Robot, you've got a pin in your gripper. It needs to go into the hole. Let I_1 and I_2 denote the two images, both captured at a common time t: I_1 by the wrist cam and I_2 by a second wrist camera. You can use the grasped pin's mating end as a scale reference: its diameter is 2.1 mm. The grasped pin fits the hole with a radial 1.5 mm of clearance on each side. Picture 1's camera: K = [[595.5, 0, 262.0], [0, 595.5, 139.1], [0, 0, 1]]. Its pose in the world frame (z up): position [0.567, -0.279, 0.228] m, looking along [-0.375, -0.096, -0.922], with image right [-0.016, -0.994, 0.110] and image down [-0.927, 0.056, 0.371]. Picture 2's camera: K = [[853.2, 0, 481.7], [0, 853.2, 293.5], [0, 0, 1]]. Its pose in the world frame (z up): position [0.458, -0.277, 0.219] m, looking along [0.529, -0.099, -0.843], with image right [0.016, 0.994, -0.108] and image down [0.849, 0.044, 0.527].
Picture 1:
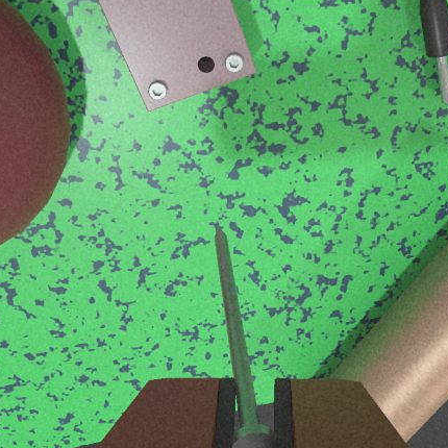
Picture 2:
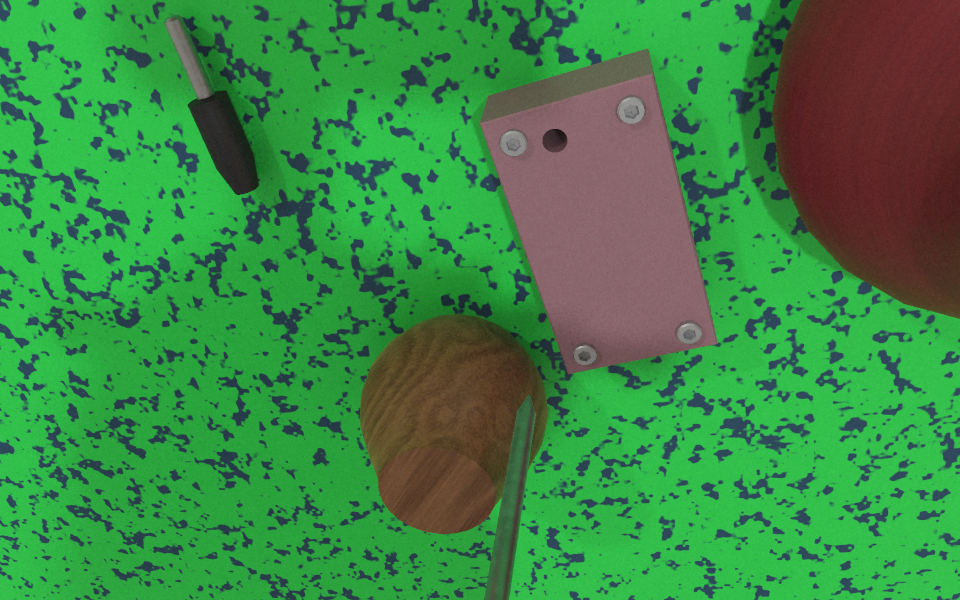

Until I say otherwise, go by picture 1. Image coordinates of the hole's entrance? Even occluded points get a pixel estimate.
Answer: (206, 64)
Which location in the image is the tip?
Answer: (219, 227)
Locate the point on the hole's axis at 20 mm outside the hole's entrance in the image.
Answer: (207, 84)
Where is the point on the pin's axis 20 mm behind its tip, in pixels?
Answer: (231, 306)
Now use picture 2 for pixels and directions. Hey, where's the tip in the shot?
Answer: (529, 396)
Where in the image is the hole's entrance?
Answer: (554, 140)
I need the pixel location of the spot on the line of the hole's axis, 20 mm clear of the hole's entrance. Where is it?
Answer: (550, 182)
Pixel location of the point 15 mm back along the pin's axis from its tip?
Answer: (513, 492)
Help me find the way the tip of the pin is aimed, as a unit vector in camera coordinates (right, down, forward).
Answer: [0.15, -0.52, 0.84]
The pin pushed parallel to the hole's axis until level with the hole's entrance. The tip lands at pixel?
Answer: (556, 119)
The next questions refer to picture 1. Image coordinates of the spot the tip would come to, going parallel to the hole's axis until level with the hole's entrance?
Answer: (206, 79)
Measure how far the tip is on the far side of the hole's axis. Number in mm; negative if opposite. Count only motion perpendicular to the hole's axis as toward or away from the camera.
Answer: 4.4
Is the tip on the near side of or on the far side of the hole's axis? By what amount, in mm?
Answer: Far side, 4.4 mm
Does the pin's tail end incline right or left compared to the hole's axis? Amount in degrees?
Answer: Right, 2 degrees
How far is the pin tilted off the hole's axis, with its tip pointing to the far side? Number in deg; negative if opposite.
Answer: -1
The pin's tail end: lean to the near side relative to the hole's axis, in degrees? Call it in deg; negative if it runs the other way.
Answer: -1
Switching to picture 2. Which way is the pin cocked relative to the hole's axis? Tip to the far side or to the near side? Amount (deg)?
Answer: 0 degrees
